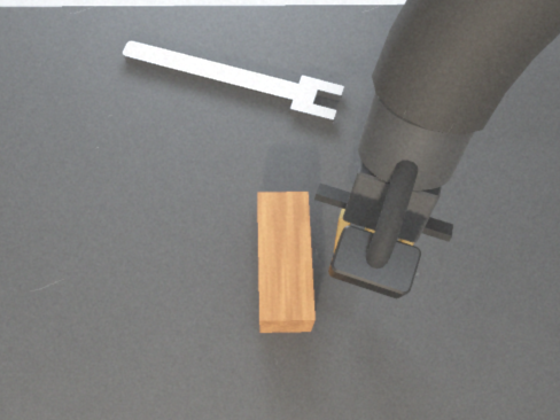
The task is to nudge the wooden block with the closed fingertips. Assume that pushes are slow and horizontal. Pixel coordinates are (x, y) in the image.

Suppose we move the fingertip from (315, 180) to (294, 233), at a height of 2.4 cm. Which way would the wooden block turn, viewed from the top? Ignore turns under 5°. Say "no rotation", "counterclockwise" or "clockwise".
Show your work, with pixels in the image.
In the image, it goes mostly down.
The center of mass is at (284, 262).
The push's line passes through the center of mass.
Pushing down, through the center of mass, slides it with almost no turn.
Answer: no rotation
